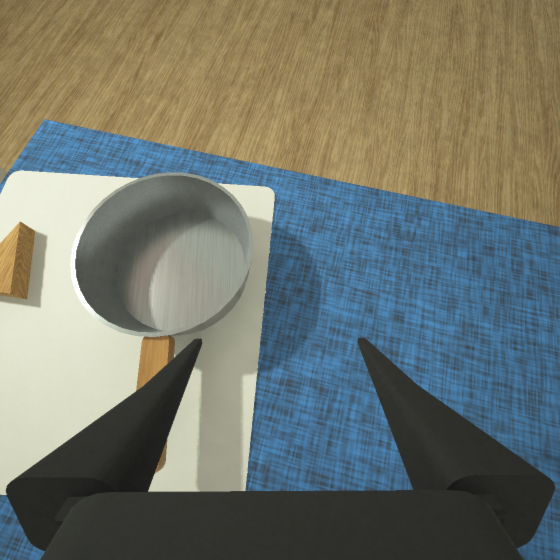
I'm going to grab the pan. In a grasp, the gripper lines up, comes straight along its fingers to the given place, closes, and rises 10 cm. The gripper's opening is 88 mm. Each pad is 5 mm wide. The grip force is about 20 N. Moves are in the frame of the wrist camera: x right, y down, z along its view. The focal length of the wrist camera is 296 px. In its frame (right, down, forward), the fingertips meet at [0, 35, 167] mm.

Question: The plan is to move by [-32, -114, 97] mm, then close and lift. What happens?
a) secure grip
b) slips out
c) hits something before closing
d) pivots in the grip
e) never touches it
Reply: e
